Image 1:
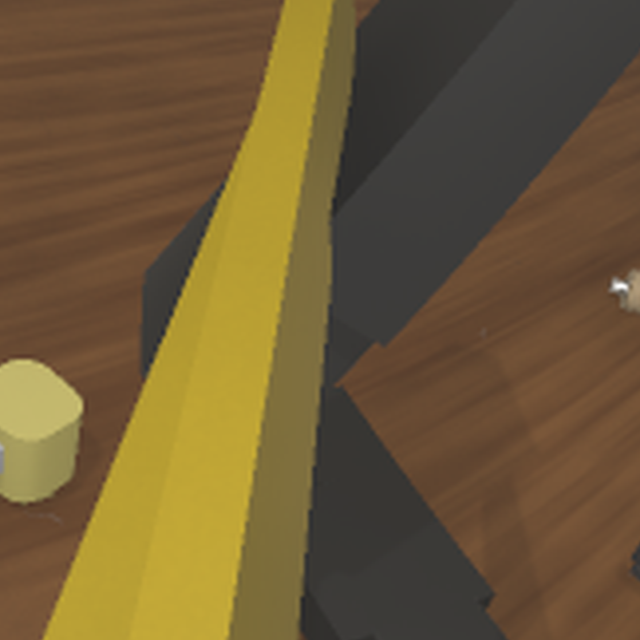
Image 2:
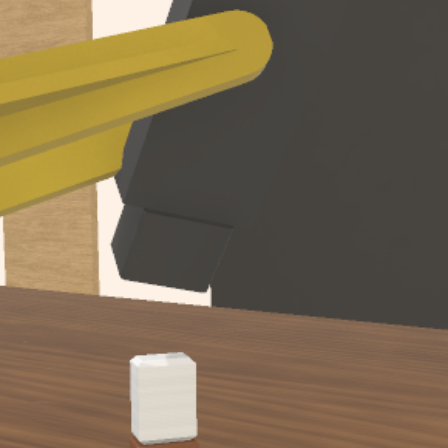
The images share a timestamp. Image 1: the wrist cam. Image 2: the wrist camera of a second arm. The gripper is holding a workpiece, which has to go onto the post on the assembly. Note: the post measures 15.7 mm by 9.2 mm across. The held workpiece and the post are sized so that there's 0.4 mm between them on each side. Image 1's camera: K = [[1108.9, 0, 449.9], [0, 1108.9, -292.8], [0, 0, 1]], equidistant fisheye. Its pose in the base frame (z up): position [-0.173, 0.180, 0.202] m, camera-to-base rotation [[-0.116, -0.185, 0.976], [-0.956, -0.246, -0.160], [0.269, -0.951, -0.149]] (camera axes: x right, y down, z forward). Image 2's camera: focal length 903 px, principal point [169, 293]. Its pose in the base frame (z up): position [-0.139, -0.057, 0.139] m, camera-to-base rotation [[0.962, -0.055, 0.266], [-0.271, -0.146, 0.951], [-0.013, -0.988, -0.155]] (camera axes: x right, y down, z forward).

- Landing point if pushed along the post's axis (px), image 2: [159, 355]
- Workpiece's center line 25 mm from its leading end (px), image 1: [339, 206]
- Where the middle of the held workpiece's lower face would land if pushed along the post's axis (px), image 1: [174, 479]
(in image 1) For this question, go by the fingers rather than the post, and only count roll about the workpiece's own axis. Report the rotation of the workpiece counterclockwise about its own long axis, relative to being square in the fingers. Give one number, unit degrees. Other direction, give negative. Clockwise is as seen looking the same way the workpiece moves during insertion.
20
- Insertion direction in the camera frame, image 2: [0.01, 0.99, 0.16]
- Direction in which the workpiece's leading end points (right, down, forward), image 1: [-0.63, 0.76, -0.15]
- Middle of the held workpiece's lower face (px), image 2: [158, 268]
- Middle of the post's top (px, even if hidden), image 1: [181, 476]
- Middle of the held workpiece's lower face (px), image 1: [203, 358]
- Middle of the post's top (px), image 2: [162, 356]
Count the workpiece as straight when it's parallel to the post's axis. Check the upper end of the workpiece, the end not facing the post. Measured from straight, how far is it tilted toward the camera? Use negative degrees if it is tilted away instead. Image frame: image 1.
-17°
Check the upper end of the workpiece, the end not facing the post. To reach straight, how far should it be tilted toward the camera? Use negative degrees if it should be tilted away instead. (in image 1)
17°
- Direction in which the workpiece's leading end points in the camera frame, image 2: [-0.32, 0.81, 0.50]
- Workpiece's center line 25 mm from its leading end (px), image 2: [189, 186]
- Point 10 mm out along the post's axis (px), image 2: [162, 319]
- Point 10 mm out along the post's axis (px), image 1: [192, 428]
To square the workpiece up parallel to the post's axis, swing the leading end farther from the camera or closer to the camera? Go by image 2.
Closer
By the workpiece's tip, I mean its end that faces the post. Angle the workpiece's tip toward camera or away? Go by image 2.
toward
